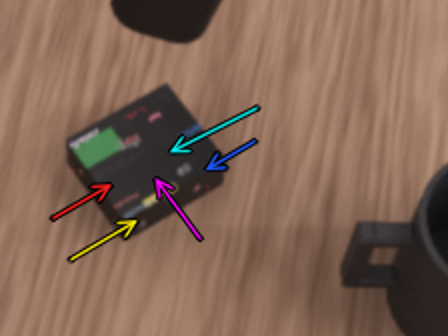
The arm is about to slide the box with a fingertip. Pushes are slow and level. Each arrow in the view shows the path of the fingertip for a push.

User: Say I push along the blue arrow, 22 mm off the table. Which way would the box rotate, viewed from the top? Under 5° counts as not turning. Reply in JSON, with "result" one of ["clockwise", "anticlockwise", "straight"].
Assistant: {"result": "clockwise"}

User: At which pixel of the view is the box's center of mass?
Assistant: [145, 162]

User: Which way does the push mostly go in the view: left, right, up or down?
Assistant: left
